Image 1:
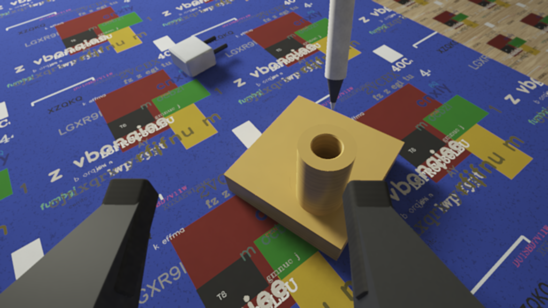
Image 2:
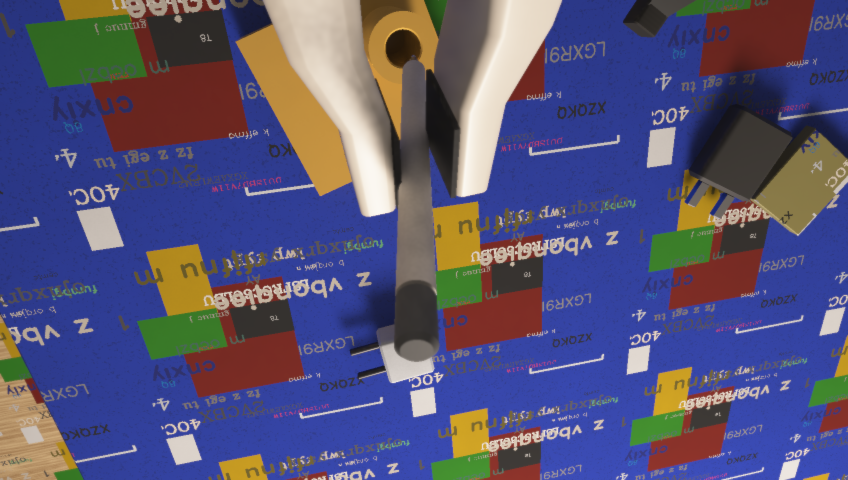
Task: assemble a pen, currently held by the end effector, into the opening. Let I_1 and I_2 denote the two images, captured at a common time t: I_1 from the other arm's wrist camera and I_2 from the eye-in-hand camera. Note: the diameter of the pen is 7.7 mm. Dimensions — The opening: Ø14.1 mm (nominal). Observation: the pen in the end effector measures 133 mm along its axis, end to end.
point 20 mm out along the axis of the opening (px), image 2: (411, 54)
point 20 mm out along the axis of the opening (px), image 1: (331, 115)
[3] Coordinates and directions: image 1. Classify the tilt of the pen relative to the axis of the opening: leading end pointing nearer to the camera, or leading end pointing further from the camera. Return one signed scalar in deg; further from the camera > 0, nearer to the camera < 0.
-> -16.5
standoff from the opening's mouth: 23.6 mm
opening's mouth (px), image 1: (327, 146)
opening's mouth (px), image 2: (403, 48)
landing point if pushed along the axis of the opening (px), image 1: (326, 146)
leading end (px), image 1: (332, 109)
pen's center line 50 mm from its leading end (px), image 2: (414, 121)
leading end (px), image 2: (413, 55)
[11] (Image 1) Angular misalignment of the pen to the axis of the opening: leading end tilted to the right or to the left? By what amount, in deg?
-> right, 3.1°
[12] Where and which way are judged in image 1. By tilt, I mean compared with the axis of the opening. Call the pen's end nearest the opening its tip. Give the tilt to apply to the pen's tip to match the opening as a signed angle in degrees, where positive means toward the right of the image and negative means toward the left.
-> -3.1°
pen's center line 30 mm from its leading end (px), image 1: (339, 29)
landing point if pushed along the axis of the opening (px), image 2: (403, 48)
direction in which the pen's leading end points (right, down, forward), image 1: [0.04, 0.80, 0.60]
